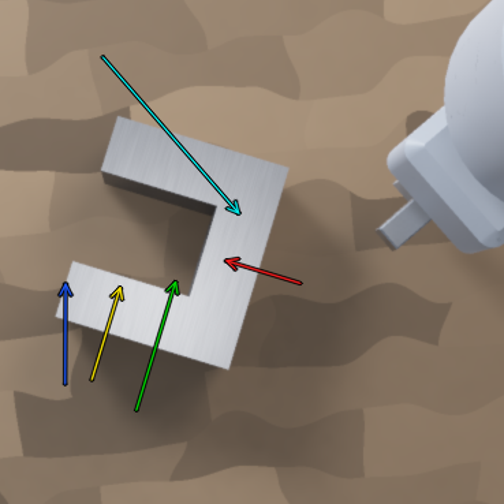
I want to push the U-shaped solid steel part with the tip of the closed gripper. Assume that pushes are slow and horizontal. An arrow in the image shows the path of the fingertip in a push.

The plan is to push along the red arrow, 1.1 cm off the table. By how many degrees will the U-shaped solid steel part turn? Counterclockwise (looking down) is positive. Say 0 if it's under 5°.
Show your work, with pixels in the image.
The push goes from (300, 283) to (226, 260).
In the image, it goes mostly left.
The center of mass is at (183, 249).
The push's line passes through the center of mass.
Pushing left, through the center of mass, slides it with almost no turn.
Answer: 0
